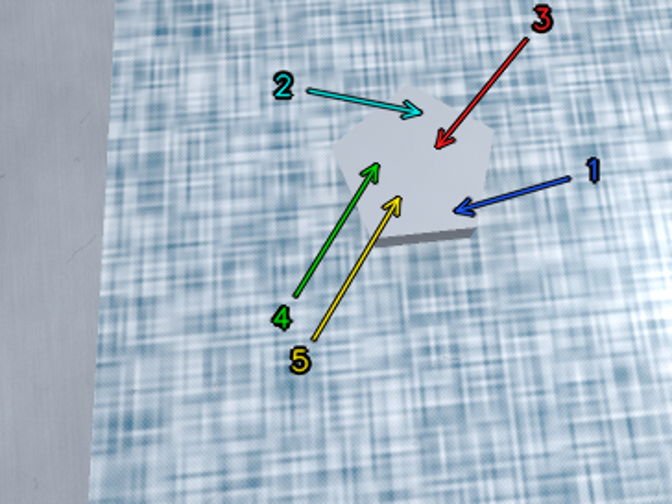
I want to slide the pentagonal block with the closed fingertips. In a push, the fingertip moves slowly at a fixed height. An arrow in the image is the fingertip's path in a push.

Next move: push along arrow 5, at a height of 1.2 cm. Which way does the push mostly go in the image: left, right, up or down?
up

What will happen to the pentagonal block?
It slides along with almost no turn.
